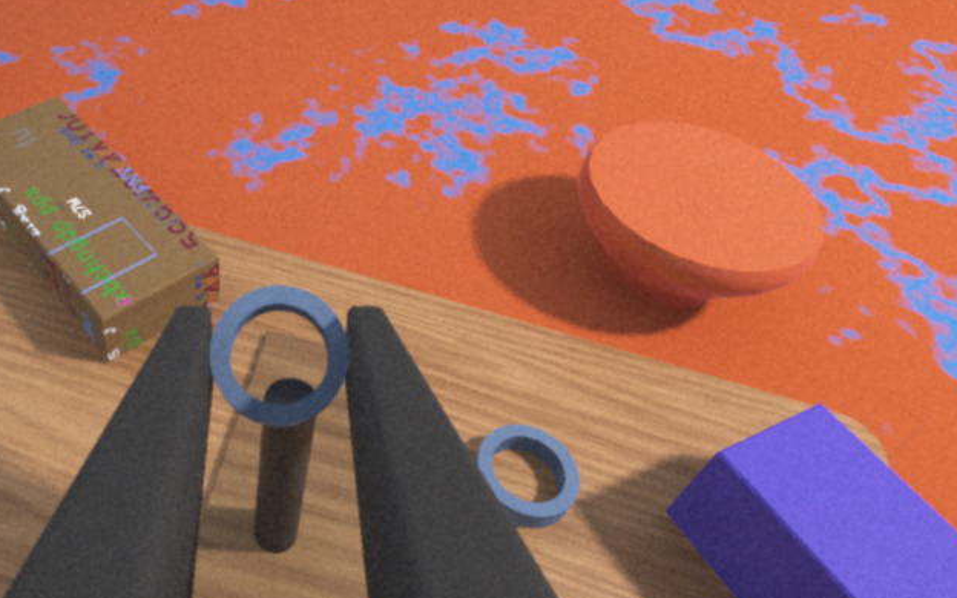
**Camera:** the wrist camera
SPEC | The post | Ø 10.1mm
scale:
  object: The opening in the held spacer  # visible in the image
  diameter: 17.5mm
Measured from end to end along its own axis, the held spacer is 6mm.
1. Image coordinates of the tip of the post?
[291, 401]
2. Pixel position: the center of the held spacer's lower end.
[279, 358]
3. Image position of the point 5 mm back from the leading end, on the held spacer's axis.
[279, 354]
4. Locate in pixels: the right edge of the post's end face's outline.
[318, 404]
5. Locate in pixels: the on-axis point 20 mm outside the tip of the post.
[299, 333]
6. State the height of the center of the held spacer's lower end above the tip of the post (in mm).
5.5
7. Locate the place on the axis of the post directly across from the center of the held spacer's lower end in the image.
[293, 383]
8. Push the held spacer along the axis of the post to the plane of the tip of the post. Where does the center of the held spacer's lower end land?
[277, 375]
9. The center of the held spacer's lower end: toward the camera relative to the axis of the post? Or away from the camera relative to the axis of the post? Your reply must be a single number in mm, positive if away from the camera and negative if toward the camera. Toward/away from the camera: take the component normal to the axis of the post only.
5.0
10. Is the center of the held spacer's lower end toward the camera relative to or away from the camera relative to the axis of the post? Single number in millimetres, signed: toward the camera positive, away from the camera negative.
-5.0
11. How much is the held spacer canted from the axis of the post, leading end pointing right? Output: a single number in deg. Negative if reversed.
0.4
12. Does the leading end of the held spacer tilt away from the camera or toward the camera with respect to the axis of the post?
away
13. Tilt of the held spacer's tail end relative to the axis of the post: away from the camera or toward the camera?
toward
